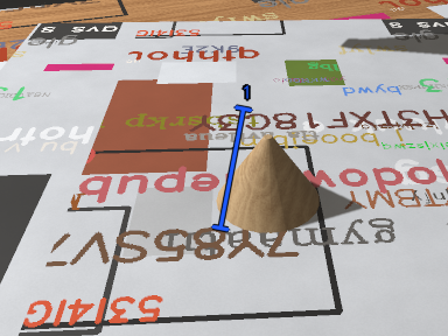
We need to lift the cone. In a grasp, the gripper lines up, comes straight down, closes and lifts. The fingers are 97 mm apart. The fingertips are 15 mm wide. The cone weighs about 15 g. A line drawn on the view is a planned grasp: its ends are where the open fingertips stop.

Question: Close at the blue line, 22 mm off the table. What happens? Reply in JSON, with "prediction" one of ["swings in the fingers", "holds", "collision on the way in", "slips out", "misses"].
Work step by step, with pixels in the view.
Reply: Open fingertips: (220, 228) and (243, 108)
Way in: clear.
The fingers overlap it by 3 mm from their tips.
They meet a corner or a slope.
That's too steep for friction to hold.
Answer: {"prediction": "slips out"}
